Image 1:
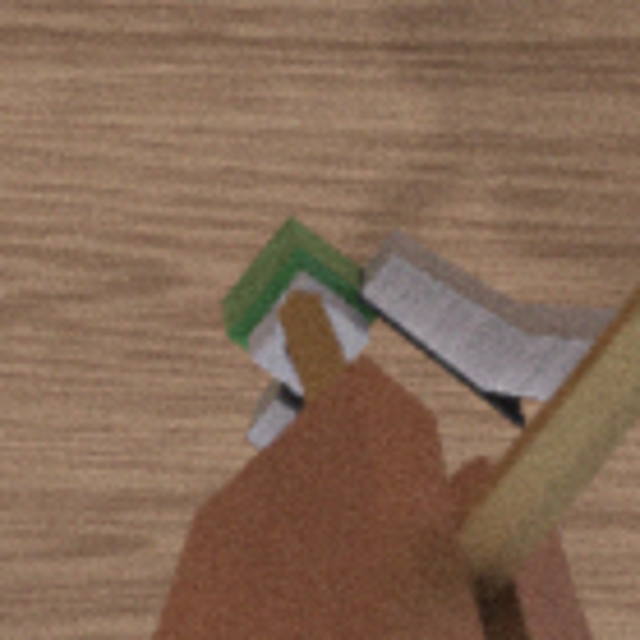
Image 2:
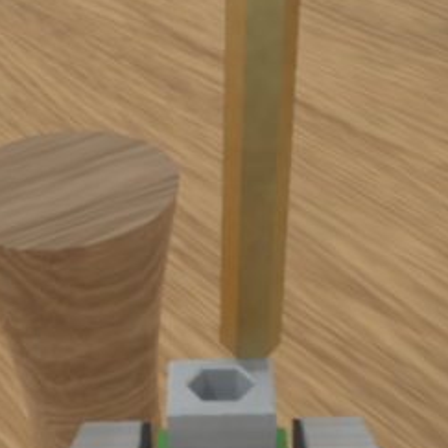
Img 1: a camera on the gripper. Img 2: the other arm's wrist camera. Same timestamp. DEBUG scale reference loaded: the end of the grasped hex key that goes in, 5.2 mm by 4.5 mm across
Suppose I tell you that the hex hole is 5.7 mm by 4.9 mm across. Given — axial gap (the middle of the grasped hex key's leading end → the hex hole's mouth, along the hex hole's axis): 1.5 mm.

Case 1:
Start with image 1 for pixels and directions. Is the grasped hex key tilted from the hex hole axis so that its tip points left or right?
Left

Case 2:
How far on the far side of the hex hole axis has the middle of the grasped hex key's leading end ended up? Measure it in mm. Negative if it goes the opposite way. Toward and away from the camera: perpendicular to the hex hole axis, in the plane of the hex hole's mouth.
-4.1

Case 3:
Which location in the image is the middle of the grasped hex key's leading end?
[302, 313]

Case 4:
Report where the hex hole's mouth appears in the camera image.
[311, 348]

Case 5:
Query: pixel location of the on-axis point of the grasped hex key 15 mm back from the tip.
[318, 357]

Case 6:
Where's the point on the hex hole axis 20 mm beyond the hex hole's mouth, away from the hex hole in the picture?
[327, 415]

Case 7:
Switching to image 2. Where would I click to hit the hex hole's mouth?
[220, 382]

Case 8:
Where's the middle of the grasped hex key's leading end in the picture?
[250, 346]

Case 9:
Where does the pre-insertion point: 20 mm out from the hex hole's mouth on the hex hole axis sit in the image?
[215, 154]

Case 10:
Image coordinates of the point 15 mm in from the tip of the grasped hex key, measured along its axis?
[256, 181]

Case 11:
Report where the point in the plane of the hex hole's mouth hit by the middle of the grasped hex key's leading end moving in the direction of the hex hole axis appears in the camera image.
[250, 361]

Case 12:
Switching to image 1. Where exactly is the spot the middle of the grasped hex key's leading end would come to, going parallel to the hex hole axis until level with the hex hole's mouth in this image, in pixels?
[301, 309]
